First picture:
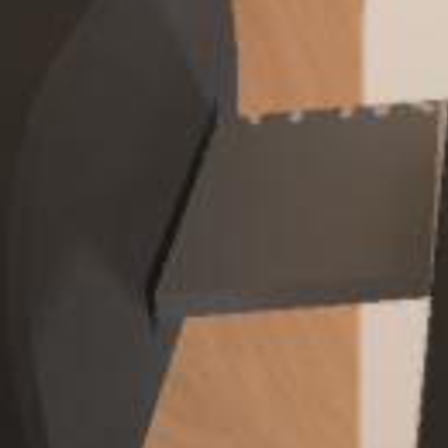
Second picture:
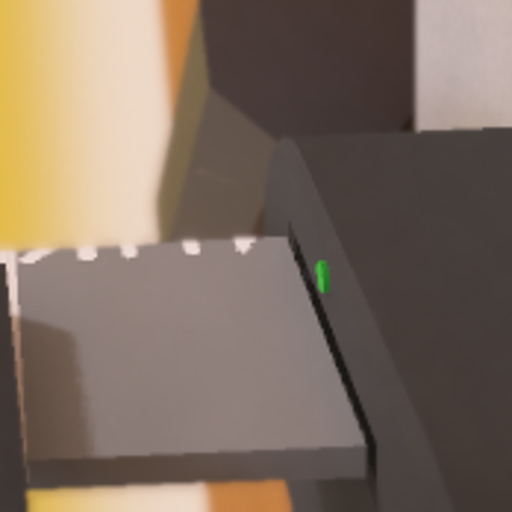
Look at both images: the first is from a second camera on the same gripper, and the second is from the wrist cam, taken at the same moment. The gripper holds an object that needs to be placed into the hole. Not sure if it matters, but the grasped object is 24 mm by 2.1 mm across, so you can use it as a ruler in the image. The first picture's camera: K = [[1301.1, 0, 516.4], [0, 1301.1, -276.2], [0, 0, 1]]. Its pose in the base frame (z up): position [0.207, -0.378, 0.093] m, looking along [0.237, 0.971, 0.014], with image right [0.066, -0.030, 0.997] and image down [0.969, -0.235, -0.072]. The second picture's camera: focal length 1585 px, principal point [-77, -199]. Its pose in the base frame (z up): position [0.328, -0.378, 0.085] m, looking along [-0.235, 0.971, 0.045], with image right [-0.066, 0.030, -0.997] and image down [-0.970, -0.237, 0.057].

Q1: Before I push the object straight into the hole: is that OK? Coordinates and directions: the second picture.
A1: Yes. It's lined up and straight, so guide it straight in.
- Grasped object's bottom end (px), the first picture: [190, 207]
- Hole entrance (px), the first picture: [188, 202]
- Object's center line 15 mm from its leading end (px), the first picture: [376, 192]
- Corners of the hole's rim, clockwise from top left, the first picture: [216, 101], [220, 136], [153, 329], [146, 287]
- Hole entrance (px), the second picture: [326, 345]
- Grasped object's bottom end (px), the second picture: [324, 343]
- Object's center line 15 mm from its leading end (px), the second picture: [95, 354]
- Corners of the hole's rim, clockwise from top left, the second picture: [289, 225], [374, 444], [374, 496], [289, 267]
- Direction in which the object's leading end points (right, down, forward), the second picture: [1.00, -0.06, -0.04]
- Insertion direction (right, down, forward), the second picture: [1.00, -0.06, -0.05]
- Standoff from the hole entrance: 0 mm
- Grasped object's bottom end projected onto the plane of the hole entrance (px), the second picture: [327, 343]
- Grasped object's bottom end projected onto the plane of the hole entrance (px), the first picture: [188, 207]
